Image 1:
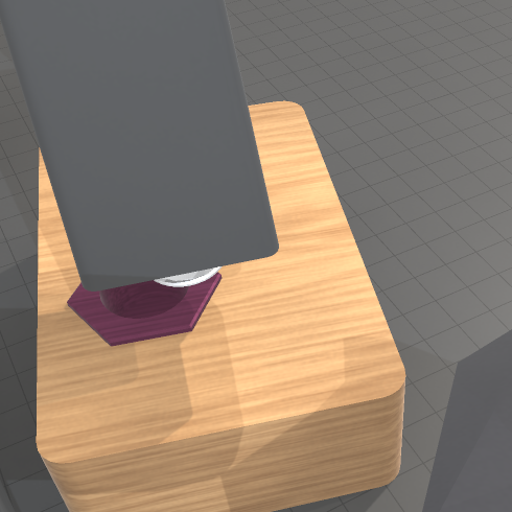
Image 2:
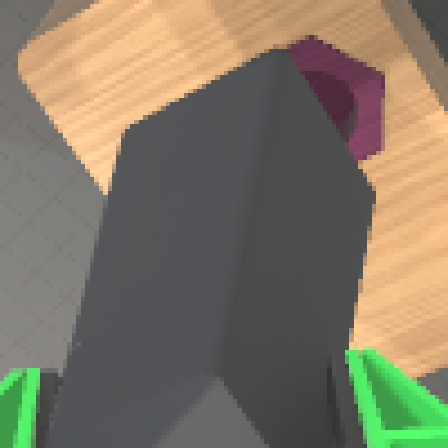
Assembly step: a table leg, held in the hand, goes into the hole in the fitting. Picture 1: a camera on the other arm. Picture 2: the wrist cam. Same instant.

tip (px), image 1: (185, 258)
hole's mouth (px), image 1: (144, 286)
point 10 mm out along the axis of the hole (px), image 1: (134, 247)
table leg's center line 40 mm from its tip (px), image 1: (134, 63)
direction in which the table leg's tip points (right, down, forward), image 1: [0.03, 0.64, 0.76]
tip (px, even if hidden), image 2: (253, 140)
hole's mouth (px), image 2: (310, 114)
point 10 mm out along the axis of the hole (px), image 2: (307, 137)
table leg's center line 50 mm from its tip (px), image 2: (224, 276)
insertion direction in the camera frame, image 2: [0.17, -0.45, 0.87]
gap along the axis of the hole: 8.4 mm
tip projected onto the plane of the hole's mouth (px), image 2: (257, 120)
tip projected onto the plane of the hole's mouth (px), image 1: (192, 290)
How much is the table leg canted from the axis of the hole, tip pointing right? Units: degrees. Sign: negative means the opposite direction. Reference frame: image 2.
0
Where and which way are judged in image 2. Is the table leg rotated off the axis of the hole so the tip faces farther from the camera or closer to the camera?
farther
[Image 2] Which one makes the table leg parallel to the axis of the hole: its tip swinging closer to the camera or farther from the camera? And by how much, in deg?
closer, 3°
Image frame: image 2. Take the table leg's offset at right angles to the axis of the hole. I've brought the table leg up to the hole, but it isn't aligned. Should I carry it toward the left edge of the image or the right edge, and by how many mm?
The right edge, 9.1 mm
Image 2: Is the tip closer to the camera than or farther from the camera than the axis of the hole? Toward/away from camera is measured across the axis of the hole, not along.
farther
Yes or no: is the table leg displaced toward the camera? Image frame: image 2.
No
